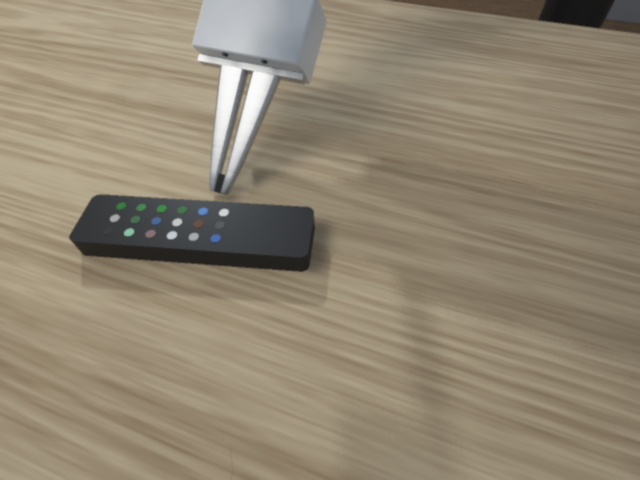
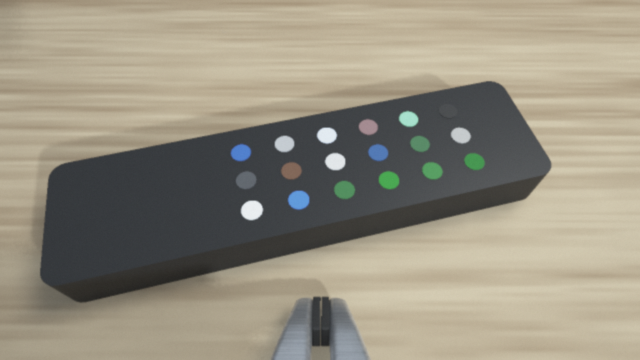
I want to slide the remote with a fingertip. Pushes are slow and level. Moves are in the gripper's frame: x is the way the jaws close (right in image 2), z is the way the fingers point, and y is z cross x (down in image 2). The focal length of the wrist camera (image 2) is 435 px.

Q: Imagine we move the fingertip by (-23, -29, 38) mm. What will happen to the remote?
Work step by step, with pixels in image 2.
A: The push goes from (321, 304) to (261, 179).
In image 2, it goes mostly up.
The center of mass is at (303, 182). Projected to the push's height, it's at (303, 188).
The push's line passes left of the center of mass.
Pushing up, left of the center of mass, turns it clockwise.
Answer: It slides, and turns clockwise by about 20° (seen from above).

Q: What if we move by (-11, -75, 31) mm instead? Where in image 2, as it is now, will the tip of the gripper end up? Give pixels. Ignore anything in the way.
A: (289, 58)

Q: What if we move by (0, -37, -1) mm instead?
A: (320, 204)

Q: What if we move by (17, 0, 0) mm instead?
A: (373, 305)

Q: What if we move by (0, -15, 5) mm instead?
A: (321, 256)

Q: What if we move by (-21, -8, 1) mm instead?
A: (255, 280)
